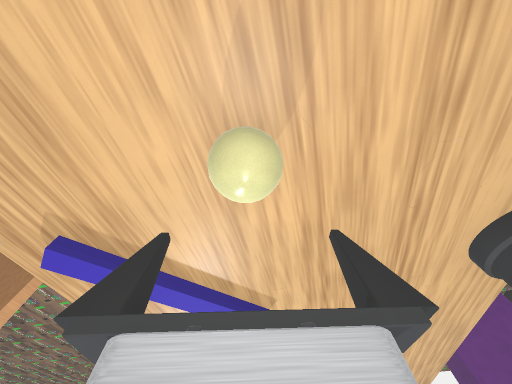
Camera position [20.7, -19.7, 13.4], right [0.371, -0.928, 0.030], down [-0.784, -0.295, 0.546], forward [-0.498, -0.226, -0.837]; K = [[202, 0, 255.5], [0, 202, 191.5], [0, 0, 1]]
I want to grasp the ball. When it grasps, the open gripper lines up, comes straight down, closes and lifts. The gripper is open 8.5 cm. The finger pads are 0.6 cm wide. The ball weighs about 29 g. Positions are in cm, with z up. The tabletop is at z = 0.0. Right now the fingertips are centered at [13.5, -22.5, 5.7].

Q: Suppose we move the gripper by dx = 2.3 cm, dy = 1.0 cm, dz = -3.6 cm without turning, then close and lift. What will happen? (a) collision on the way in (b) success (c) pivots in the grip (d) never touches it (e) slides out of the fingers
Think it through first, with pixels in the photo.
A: Open fingertips: [177, 162] and [316, 161]
Their height above the table: 2.1 cm
Way in: clear.
The fingers overlap it by 2.4 cm from their tips.
Width at the pads: 4.4 cm
Once gripped, the pads press on it head-on.
Weight: about 29 g
Center of mass: [245, 165], 0.2 cm horizontally from the middle of where it's gripped
The pads can hold that.
Answer: b
